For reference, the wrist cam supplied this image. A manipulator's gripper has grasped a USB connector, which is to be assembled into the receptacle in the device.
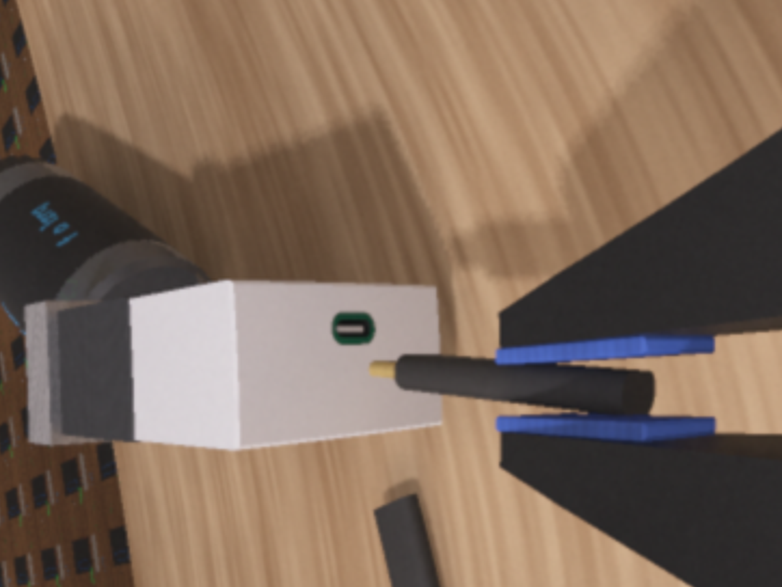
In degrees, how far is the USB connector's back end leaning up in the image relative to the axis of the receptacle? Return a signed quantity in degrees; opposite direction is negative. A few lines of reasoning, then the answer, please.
Tip at (383, 368)
30 mm back along its center line: (532, 382)
If it were straight, that would be at (532, 362)
The difference has a component of 20.7 px down in the image
At about 7.32 px/mm, that's 20.7 / 7.32 = 2.8 mm
Its back end leans asin(2.8 / 30) = 5° that way, so its tip points up in the image
Final answer: -5
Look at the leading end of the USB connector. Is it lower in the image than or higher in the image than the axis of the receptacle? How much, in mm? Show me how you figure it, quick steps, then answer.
Tip at (383, 368), receptacle at (353, 328)
Gap along the axis ≈ 6.8 mm
Pushed straight in, it lands at (355, 369)
Its miss has a component of 41.1 px down in the image
Scale that way ≈ 5.91 px/mm
Offset = 41.1 / 5.91 = 7.0 mm
Final answer: lower, 7.0 mm
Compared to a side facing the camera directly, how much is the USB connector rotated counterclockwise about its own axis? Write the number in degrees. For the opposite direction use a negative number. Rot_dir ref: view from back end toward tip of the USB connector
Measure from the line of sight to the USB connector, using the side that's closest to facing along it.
4
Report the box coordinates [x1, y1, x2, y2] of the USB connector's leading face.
[367, 360, 399, 376]
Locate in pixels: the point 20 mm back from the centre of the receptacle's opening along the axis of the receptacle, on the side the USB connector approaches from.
(442, 319)
